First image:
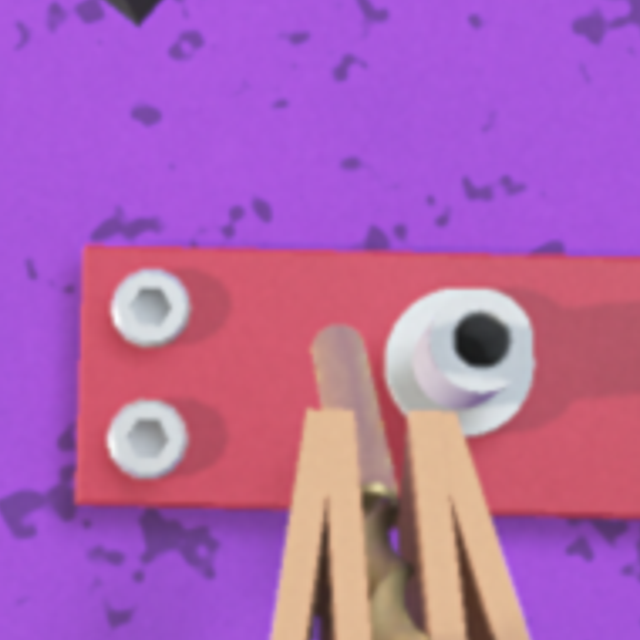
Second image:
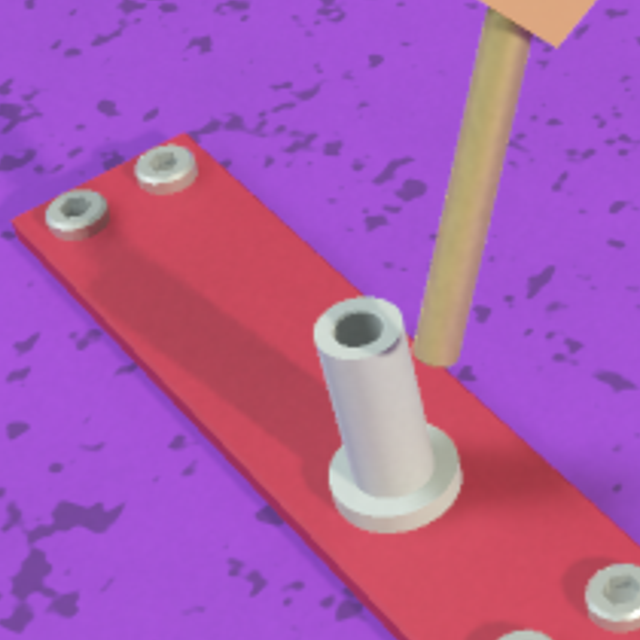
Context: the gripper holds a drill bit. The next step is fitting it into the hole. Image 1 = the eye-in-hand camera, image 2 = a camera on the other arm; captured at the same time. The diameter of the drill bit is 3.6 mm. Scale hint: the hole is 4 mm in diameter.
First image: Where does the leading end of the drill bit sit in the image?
(337, 347)
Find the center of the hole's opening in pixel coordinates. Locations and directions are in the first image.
(481, 340)
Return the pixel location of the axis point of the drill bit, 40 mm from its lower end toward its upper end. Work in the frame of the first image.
(387, 598)
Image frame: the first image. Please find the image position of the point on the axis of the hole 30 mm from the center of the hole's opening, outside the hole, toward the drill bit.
(530, 290)
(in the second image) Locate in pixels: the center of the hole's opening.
(358, 327)
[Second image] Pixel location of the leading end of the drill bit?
(434, 358)
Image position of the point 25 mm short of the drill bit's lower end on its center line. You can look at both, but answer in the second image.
(501, 58)
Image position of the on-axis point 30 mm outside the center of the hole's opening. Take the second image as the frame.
(281, 23)
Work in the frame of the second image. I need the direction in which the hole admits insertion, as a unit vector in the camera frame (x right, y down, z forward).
[0.05, 0.69, 0.72]
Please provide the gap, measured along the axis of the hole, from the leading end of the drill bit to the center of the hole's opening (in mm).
3.3 mm
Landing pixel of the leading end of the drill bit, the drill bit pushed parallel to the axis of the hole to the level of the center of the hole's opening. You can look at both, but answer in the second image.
(441, 387)
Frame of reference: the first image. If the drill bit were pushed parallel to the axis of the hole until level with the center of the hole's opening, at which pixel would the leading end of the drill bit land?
(335, 351)
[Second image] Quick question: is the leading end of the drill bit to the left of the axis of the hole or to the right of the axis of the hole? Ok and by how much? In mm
Right, 5.2 mm
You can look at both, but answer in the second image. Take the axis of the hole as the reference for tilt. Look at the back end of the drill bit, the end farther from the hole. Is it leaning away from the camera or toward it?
Away
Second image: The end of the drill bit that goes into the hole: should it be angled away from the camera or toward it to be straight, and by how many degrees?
Away from the camera, 13°
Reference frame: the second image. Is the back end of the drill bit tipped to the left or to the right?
right
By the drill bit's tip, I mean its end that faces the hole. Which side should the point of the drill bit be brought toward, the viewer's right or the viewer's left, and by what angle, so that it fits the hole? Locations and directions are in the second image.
The viewer's right, 22°
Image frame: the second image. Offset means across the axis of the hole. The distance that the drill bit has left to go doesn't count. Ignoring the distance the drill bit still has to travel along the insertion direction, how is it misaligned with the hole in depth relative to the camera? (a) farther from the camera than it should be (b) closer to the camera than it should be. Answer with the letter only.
b
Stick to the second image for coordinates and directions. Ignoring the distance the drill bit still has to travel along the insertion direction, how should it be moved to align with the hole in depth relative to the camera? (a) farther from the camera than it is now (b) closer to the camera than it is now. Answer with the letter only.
a
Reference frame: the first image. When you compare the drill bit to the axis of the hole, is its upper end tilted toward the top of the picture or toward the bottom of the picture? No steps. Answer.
Down
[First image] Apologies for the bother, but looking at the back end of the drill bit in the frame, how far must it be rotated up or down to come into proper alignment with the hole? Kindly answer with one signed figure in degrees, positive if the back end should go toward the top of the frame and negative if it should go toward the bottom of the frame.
+25°
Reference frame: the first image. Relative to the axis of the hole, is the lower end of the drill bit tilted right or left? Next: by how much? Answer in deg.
Left, 1 degree
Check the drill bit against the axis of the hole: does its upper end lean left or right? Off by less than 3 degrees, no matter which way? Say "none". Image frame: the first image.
none
